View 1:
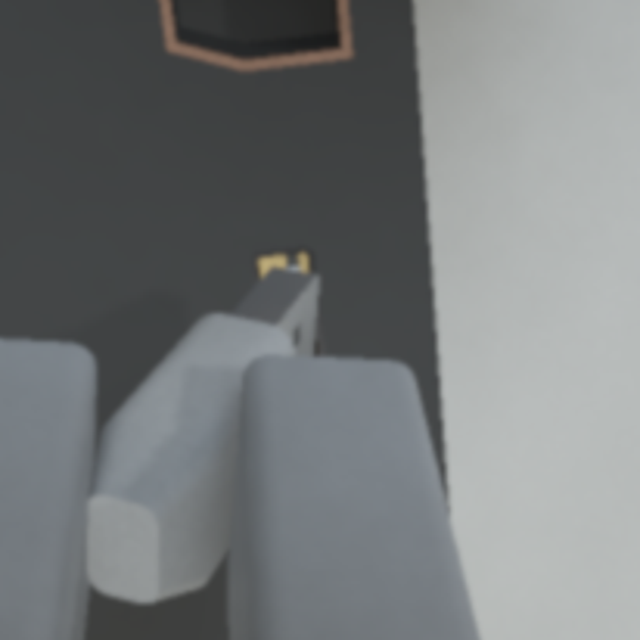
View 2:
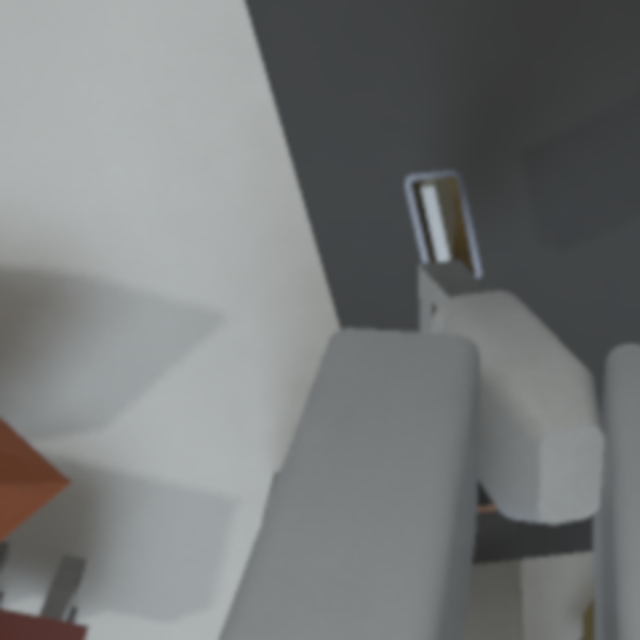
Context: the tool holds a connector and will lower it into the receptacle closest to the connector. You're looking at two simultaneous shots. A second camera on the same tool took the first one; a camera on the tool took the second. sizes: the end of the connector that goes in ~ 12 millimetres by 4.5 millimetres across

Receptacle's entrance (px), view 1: [289, 317]
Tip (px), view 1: [292, 329]
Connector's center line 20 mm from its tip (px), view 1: [208, 437]
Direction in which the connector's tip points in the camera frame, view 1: [0.33, -0.52, 0.78]
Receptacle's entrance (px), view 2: [444, 229]
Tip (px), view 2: [440, 316]
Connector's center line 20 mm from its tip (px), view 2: [504, 393]
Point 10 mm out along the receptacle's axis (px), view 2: [438, 276]
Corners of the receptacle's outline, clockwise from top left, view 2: [409, 180], [455, 174], [476, 275], [432, 280]
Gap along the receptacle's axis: 13.2 mm
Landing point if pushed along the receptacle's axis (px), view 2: [448, 252]
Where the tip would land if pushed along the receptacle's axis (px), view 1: [287, 289]
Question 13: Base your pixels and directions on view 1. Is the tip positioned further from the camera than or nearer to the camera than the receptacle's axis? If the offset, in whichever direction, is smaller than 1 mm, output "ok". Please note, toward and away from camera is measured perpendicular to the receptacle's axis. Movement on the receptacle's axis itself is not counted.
Nearer
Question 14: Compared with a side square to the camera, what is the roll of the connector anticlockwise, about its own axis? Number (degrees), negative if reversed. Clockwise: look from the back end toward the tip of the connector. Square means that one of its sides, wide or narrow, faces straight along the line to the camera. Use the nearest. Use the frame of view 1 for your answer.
+30
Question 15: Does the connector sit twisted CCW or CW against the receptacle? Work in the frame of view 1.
It sits twisted 11° CW.
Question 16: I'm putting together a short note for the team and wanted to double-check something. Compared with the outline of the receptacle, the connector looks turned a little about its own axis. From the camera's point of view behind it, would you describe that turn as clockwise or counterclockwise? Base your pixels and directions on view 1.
Clockwise
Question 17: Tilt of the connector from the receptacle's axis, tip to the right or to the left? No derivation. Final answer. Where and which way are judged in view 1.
Right
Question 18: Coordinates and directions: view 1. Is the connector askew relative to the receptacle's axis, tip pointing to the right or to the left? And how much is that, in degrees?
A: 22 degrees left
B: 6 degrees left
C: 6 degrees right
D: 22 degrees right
D
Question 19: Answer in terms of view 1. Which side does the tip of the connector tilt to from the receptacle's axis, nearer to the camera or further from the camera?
Nearer
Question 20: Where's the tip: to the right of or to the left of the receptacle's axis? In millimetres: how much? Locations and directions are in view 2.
Right, 0.7 mm
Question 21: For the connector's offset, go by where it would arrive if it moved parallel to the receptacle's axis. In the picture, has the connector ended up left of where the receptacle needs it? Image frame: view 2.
No
